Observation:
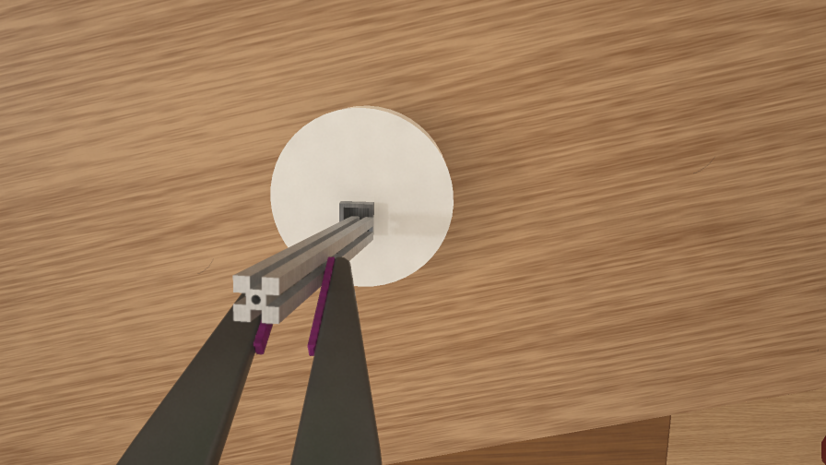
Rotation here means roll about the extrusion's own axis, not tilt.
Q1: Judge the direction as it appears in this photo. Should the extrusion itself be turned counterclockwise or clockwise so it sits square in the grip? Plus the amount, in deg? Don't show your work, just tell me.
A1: 0.4° counterclockwise
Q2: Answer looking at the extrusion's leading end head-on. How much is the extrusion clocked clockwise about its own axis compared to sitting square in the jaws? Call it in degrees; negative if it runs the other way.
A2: -0.4
